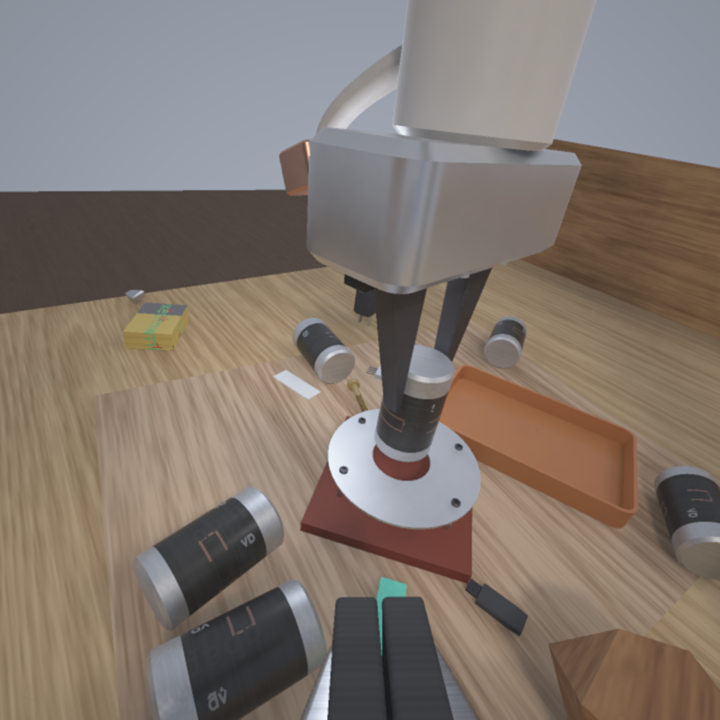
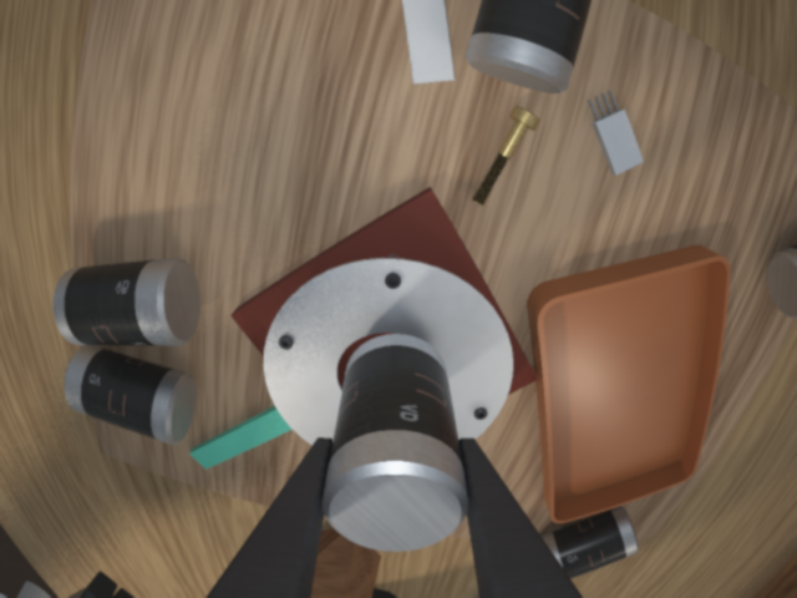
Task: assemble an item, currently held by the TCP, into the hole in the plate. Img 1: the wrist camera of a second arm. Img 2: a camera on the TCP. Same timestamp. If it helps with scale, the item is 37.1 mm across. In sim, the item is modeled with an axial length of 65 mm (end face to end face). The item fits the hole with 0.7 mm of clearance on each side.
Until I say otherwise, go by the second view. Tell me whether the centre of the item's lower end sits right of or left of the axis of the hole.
right

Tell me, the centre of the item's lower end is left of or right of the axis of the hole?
right

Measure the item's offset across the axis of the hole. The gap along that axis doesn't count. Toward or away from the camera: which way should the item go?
Away from the camera

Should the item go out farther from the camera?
Yes
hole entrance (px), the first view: (401, 457)
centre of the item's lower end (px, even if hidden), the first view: (401, 442)
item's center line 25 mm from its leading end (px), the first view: (409, 413)
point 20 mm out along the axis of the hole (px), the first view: (407, 435)
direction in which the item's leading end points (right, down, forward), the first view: [-0.13, 0.83, 0.54]
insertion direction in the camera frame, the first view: [-0.13, 0.83, 0.54]
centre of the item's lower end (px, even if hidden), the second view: (396, 375)
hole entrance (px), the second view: (385, 376)
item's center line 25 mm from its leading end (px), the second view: (396, 418)
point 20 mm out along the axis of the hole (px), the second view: (384, 407)
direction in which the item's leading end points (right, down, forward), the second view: [0.00, -0.40, 0.91]
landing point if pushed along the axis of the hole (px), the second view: (396, 365)
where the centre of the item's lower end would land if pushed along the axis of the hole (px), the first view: (399, 449)
